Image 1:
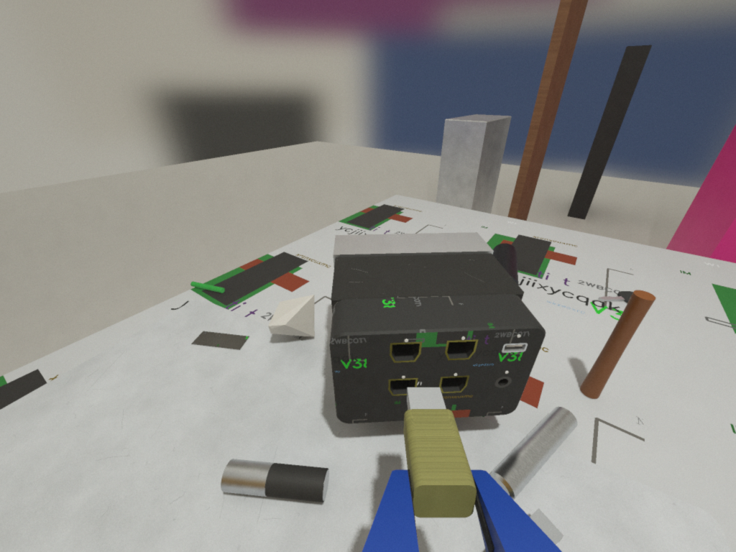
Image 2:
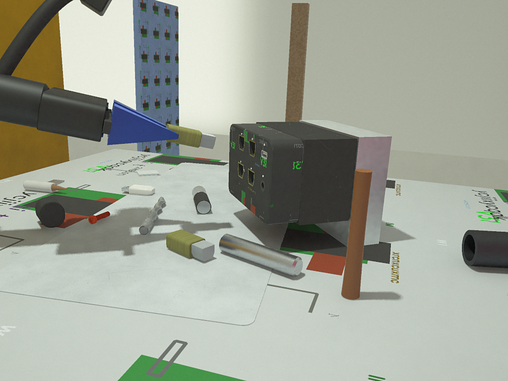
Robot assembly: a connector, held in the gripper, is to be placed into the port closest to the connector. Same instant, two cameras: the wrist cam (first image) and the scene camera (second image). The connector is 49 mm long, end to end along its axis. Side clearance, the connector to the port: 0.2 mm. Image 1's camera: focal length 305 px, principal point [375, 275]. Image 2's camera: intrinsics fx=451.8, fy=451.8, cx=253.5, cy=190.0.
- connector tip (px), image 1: [422, 398]
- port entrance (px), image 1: [405, 352]
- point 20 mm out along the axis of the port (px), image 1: [410, 380]
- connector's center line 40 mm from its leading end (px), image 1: [438, 476]
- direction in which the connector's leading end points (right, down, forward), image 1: [0.00, -0.33, 0.95]
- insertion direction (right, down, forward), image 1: [-0.06, -0.52, 0.85]
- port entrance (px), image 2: [241, 142]
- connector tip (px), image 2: [213, 142]
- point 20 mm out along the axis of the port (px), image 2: [223, 143]
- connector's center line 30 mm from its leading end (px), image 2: [184, 136]
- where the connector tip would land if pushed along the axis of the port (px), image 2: [242, 141]
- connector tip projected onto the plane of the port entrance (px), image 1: [411, 349]

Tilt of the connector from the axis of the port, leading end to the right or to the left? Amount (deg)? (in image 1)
right, 1 degree

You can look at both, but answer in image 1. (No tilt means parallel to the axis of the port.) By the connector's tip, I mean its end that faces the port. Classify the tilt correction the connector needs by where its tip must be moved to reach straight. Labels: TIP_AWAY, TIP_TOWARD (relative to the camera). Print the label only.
TIP_TOWARD

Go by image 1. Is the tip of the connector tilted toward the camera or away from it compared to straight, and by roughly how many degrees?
Away from the camera, 13°

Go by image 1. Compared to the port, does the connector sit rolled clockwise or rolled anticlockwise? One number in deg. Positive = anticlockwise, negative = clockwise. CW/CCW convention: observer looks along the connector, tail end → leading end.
0

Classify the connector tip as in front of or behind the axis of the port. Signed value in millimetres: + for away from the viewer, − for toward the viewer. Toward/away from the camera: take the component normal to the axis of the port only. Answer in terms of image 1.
-1.4

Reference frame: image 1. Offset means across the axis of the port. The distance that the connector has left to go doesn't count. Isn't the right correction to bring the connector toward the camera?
No

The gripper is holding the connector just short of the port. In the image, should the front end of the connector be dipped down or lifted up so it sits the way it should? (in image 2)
up

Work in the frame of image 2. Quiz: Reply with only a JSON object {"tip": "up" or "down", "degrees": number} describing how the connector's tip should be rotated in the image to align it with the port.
{"tip": "up", "degrees": 13}
